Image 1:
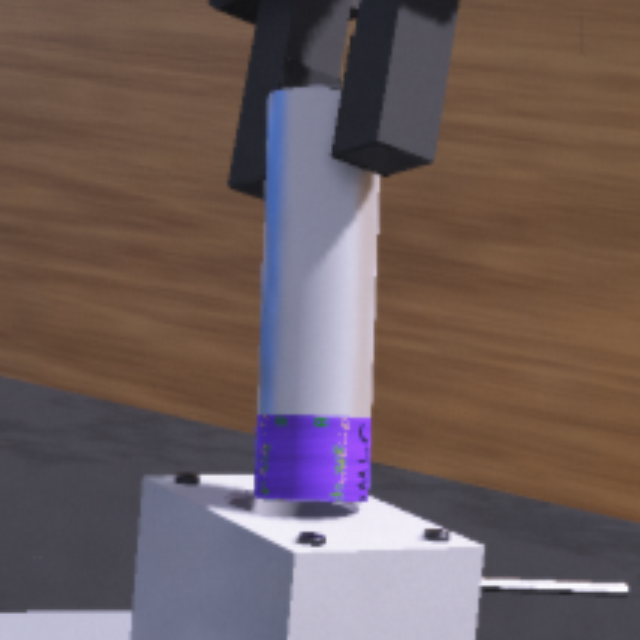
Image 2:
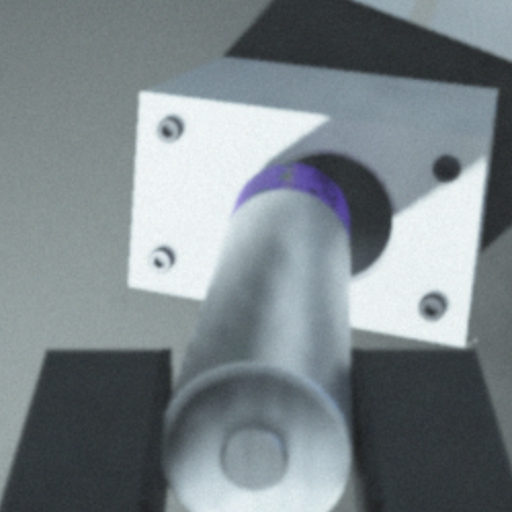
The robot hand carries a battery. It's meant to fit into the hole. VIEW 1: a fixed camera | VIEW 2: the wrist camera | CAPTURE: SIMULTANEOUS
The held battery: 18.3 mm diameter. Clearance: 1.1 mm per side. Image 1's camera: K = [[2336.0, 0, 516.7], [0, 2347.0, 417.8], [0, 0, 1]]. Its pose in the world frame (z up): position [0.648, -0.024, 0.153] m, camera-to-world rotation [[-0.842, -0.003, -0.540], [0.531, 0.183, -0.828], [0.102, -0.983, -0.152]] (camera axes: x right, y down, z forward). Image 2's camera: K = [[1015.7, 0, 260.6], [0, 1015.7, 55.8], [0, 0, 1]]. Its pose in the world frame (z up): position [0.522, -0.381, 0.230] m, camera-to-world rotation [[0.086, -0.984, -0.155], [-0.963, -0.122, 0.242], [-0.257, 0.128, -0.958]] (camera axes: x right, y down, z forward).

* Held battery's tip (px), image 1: (311, 500)
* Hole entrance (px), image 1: (292, 503)
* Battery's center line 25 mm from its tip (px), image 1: (316, 344)
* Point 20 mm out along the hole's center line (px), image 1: (302, 381)
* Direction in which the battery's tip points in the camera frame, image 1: [-0.03, 1.00, -0.02]
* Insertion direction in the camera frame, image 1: [-0.10, 0.98, 0.15]
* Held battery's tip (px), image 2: (290, 218)
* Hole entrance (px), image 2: (327, 218)
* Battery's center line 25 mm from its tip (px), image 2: (280, 283)
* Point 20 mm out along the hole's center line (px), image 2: (299, 259)
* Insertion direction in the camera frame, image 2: [0.26, -0.13, 0.96]
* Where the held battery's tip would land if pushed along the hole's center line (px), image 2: (293, 215)
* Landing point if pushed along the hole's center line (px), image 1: (310, 511)
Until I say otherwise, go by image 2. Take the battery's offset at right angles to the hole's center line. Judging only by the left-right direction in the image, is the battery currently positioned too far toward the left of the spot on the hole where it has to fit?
Yes
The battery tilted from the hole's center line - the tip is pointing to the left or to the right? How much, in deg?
10 degrees left
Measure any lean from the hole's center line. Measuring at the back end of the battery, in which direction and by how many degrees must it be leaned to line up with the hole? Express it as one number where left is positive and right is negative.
+10°
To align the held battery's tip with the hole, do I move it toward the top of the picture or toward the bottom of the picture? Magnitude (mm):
0.0 mm
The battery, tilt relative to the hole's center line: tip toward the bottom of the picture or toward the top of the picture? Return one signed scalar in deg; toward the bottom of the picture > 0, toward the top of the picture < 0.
-3
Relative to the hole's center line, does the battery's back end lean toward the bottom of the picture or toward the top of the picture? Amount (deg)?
3 degrees down
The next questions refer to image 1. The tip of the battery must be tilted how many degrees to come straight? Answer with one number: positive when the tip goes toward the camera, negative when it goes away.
-10°
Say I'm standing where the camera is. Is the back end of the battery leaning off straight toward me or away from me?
Away
